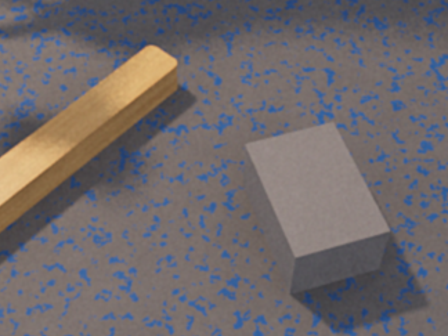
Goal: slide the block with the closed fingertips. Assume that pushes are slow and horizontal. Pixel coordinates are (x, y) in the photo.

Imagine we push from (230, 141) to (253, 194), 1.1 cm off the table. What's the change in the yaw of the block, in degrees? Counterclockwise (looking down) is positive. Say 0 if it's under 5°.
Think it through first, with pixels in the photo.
In the photo, it goes mostly down.
The center of mass is at (311, 206). Projected to the push's height, it's at (310, 215).
The push's line passes left of the center of mass.
Pushing down, left of the center of mass, turns it counterclockwise.
Answer: 13
